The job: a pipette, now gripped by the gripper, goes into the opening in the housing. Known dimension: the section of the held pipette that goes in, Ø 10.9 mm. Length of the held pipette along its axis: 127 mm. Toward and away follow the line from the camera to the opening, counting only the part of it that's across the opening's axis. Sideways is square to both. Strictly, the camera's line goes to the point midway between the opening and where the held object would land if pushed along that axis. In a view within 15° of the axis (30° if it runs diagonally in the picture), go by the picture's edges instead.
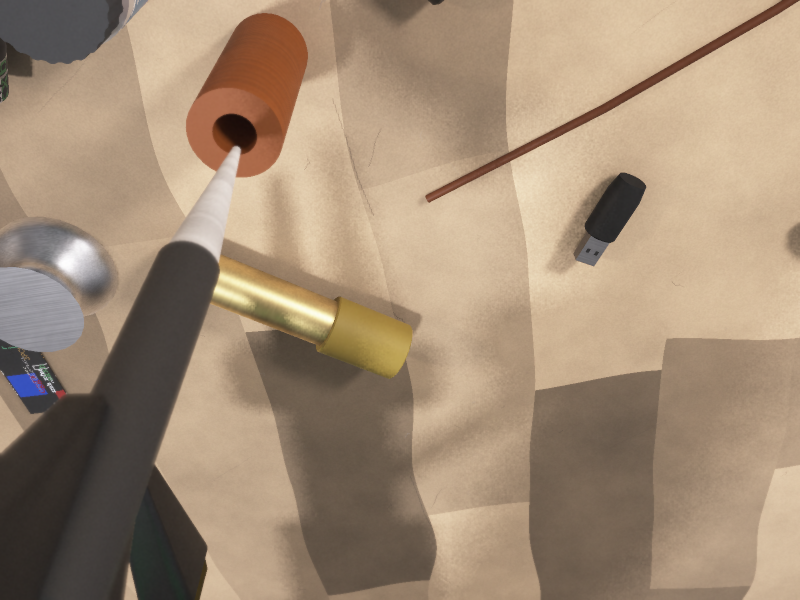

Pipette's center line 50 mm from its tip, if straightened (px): x=190, y=264
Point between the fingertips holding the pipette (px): x=105, y=438
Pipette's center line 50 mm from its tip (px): x=190, y=260

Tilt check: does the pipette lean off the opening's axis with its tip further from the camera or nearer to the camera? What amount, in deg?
Further, 1 degree
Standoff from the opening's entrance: 8 mm
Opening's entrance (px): x=234, y=134
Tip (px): x=236, y=150
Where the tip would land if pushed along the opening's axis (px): x=241, y=136
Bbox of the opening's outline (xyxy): [212, 113, 257, 154]
